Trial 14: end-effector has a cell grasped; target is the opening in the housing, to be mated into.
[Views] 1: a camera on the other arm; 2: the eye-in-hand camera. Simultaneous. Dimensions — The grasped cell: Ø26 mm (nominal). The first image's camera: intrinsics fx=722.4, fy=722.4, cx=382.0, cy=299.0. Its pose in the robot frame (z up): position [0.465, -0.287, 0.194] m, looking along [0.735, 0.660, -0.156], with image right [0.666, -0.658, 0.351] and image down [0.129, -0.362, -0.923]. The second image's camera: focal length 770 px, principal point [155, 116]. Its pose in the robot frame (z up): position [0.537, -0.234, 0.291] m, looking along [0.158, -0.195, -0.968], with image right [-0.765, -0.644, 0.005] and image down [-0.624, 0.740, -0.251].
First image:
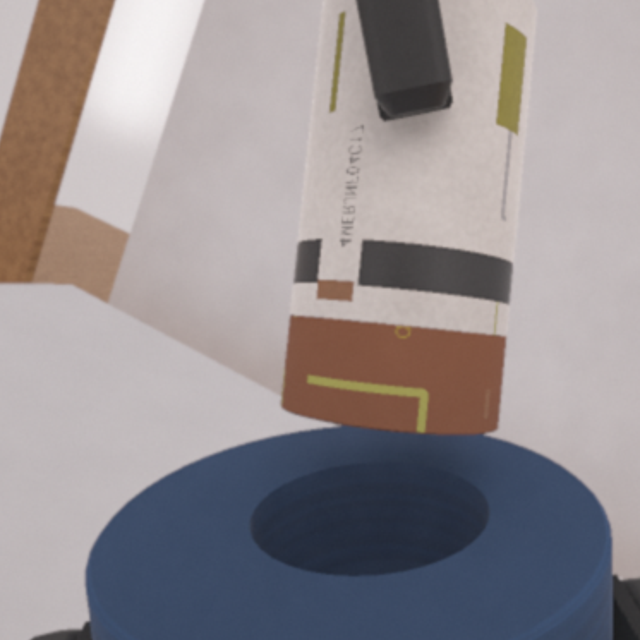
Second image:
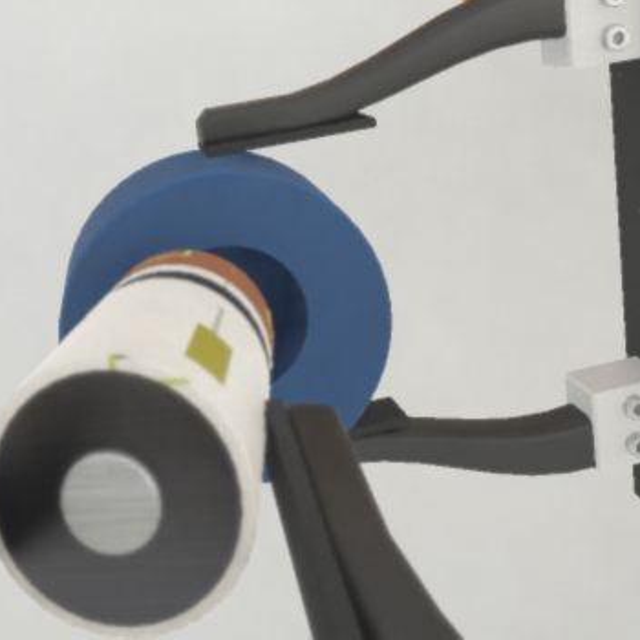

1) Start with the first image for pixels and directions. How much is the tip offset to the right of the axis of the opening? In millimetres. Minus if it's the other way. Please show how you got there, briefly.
Tip at [388, 417], opening at [369, 510]
Gap along the axis ≈ 8.0 mm
Pushed straight in, it lands at [392, 480]
Its miss has a component of 24.0 px to the right
Scale that way ≈ 8.57 px/mm
Offset = 24.0 / 8.57 = 2.8 mm
Final answer: 2.8
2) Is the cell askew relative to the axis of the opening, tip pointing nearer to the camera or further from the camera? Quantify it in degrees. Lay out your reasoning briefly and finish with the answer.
If it were straight, the cell would be seen about 70° from end-on
It's seen about 83° from end-on
Its tail end leans 83 - 70 = 13° further from the camera, so its tip points nearer to the camera
Final answer: nearer, 13°
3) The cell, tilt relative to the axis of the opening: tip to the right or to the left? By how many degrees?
left, 9°
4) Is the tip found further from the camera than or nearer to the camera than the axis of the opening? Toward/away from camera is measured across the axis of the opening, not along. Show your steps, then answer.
The first image: tip at [388, 417], opening at [369, 510]
The second image: tip at [188, 333], opening at [229, 322]
Let g be the gap along the axis, d the offset away from the first image's camera, and s the offset to the right in the first image
s ≈ 2.8 mm
In the first image it looks 10.4 mm out along the axis: 0.9 g + 0.44 d - 0.01 s = 10.4
In the second image it looks -6.5 mm across the axis (right is positive): -0.97 d + 0.23 s = -6.5
Solving: g = 8.0 mm, d = 7.4 mm
Final answer: further
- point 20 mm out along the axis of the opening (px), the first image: [359, 335]
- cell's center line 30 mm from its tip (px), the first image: [413, 170]
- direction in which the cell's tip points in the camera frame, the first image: [-0.10, 0.99, -0.04]
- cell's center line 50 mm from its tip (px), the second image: [112, 498]
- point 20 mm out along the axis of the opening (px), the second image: [250, 382]
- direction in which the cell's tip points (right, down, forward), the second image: [0.18, -0.02, 0.98]
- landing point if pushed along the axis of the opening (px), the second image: [183, 312]
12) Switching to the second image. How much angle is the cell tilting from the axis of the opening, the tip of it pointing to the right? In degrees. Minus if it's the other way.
11
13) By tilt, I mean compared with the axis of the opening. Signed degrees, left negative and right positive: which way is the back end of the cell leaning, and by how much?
-11°
